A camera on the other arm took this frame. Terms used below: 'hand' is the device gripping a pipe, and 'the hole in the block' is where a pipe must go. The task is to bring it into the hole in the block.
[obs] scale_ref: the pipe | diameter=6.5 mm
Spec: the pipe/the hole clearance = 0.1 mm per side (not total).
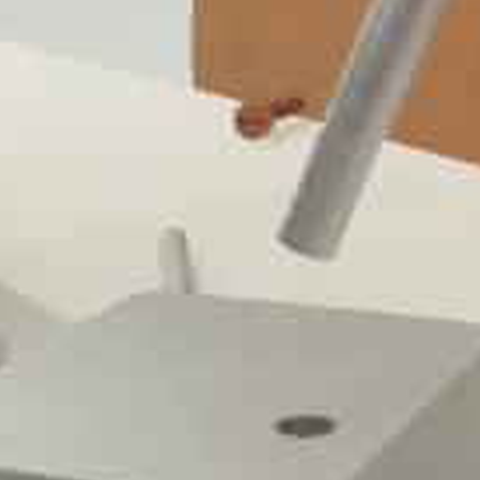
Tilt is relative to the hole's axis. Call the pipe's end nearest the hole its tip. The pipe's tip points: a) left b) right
a
